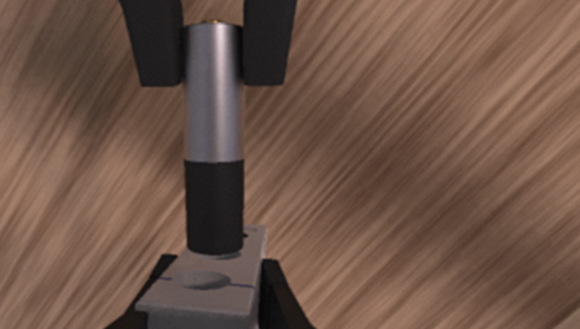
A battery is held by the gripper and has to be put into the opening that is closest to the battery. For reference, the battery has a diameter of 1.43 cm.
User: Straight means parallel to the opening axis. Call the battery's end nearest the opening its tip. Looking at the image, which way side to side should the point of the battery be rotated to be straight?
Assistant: Left
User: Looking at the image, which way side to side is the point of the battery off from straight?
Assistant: Right
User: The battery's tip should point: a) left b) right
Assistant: a
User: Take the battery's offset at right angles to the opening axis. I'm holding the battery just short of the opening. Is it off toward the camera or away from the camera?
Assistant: It's off toward the camera.
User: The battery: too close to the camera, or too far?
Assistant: Too close
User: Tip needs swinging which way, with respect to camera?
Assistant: Toward the camera.
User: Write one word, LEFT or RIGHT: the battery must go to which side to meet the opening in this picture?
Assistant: LEFT
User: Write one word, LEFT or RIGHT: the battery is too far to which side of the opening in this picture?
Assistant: RIGHT
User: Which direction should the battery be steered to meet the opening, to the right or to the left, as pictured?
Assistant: It should be steered to the left.
